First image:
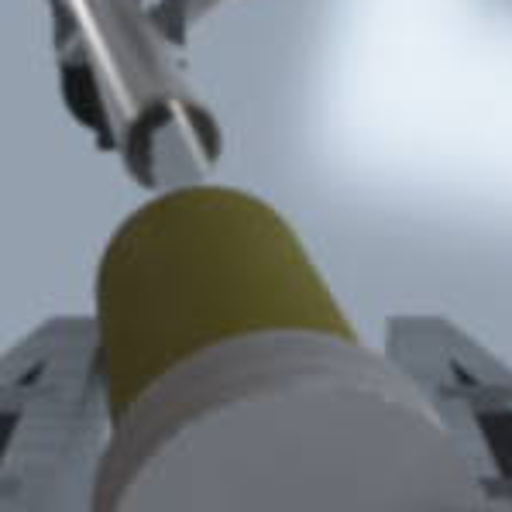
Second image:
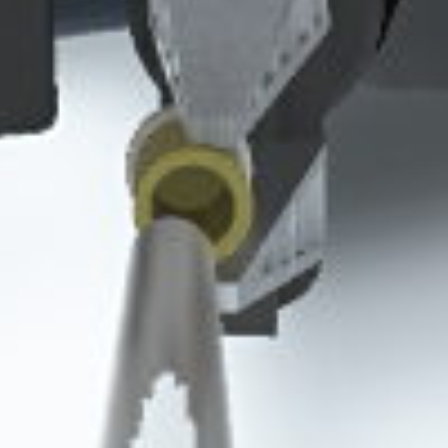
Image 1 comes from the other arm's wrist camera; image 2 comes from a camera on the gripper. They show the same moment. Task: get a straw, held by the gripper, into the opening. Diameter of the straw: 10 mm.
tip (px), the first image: x=171, y=145
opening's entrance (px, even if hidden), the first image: x=201, y=286
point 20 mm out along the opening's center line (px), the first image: x=174, y=206
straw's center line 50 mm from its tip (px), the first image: x=125, y=47
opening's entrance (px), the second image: x=192, y=207
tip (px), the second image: x=170, y=260
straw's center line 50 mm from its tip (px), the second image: x=167, y=368
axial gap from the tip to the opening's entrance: 30 mm
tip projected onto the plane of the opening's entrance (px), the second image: x=169, y=213
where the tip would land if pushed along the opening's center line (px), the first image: x=211, y=246
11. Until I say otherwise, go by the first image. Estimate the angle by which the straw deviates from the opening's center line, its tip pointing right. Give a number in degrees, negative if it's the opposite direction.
1.1
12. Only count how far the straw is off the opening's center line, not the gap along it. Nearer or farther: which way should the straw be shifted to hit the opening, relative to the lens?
Farther
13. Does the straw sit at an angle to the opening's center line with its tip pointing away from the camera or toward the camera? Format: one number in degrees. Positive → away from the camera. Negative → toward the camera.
1.0
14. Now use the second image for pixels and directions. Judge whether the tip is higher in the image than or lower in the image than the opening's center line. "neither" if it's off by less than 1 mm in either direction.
neither
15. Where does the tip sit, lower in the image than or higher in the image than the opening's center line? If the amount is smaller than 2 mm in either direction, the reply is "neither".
neither
